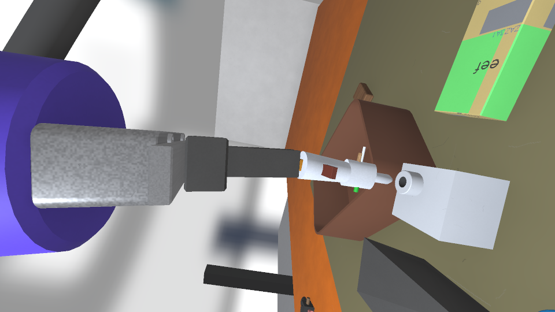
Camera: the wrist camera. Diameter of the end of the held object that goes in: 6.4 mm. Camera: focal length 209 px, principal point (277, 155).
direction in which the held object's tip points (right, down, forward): [0.94, 0.16, 0.31]
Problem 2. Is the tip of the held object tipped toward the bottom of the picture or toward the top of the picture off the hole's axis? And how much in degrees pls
1° up
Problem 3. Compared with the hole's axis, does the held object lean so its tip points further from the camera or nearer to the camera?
further
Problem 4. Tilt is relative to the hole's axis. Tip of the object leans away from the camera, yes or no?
Yes
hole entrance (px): (402, 182)
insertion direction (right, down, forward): [0.98, 0.18, 0.08]
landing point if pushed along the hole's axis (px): (407, 183)
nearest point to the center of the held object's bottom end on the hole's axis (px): (386, 179)
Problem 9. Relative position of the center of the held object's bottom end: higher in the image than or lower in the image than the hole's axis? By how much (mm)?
0.0 mm
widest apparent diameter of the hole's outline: 11 px
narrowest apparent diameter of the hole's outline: 7 px
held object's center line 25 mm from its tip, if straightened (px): (354, 173)
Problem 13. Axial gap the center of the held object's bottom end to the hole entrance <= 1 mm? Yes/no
no
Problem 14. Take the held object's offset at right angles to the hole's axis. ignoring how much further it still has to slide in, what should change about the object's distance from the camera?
make it farther
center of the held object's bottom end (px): (390, 179)
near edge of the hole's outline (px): (406, 182)
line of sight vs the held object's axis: 43°
